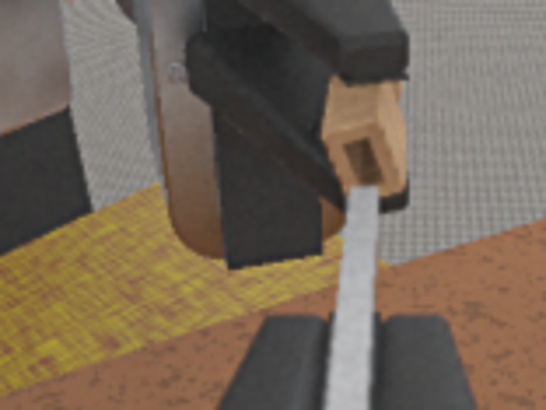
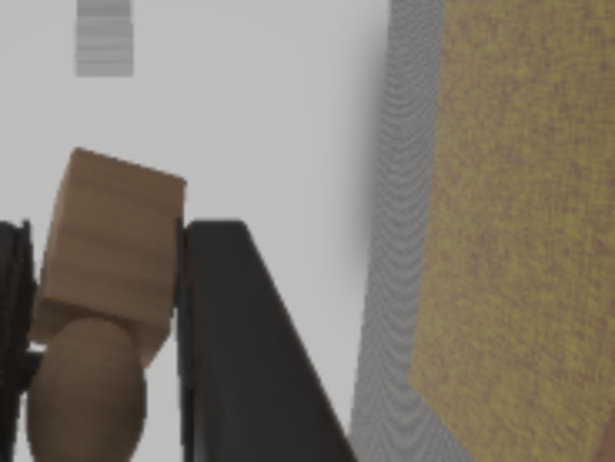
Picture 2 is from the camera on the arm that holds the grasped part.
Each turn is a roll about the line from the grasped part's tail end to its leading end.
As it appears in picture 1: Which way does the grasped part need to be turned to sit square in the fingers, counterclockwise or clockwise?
Clockwise
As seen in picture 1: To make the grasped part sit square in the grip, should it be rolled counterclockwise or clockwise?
Clockwise
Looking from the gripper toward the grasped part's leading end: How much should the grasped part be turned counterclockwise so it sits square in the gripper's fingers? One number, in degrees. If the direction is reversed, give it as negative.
17.7
